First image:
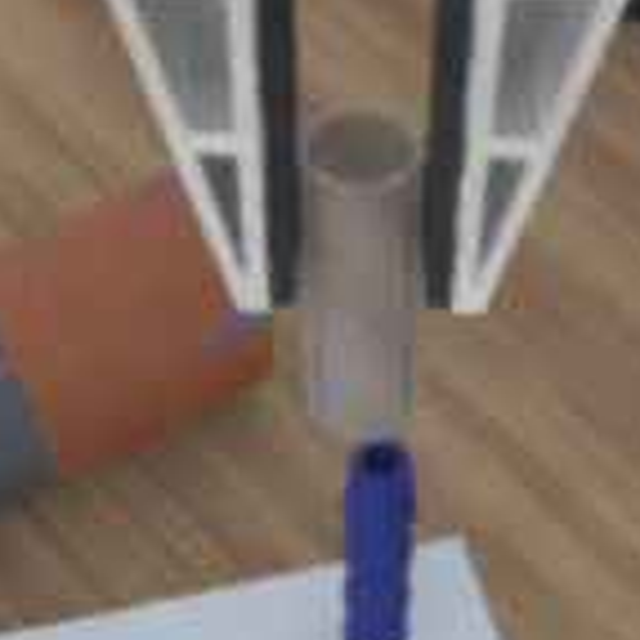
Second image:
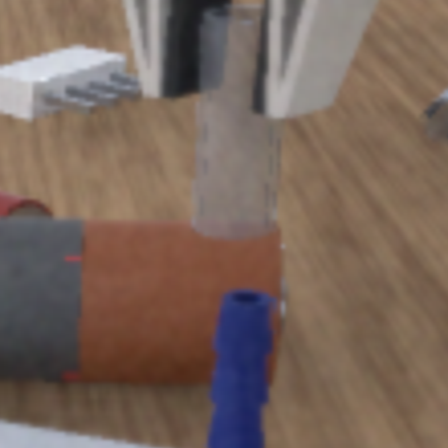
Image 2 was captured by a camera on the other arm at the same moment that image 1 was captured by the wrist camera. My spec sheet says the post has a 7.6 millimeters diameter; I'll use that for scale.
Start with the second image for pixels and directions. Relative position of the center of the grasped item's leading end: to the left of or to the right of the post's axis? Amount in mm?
2.2 mm left
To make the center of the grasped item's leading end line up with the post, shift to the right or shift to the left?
Right
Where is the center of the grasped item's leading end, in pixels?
(233, 228)
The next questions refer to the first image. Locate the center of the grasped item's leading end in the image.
(364, 402)
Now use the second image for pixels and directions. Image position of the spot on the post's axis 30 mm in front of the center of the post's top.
(263, 65)
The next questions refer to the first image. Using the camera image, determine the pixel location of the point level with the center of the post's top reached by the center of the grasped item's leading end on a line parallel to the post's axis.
(363, 472)
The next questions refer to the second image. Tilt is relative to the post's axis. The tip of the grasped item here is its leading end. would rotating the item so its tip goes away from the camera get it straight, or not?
yes
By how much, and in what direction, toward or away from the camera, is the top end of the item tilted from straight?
3° away from the camera
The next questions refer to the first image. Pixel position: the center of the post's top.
(381, 460)
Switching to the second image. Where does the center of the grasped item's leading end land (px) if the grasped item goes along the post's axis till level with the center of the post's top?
(228, 298)
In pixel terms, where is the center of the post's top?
(246, 297)
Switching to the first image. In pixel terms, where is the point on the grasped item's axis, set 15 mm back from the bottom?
(362, 269)
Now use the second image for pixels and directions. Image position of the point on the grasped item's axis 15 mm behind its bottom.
(240, 109)
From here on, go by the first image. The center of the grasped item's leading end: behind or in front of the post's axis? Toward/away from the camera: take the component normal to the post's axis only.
In front
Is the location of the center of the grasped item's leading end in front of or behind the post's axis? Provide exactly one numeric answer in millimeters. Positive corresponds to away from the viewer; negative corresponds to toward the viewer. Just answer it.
-1.4
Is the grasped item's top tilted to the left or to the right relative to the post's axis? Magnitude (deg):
2° left
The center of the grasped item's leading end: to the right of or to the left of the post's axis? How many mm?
1.7 mm left
